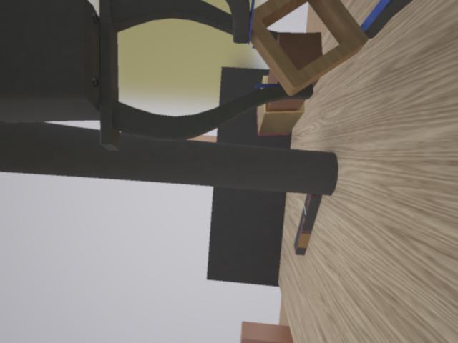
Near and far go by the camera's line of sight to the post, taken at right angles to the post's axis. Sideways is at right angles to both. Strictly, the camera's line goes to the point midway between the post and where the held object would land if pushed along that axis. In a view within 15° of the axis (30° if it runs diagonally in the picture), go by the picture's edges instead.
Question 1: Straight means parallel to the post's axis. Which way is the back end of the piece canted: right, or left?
It's canted right.

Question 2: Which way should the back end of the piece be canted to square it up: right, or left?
It should be canted left.

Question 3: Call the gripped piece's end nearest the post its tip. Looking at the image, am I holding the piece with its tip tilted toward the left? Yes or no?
Yes

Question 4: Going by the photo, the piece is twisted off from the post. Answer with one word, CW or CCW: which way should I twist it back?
CW

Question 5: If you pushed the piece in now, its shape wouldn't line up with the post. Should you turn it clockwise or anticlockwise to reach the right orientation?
Turn it clockwise.

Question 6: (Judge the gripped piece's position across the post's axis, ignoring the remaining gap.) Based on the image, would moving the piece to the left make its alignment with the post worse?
Yes

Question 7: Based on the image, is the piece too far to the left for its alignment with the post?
Yes

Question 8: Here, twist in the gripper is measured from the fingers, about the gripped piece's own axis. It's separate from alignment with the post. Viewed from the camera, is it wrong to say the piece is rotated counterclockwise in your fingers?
No

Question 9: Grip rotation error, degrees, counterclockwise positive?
+32°

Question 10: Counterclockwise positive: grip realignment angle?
-32°
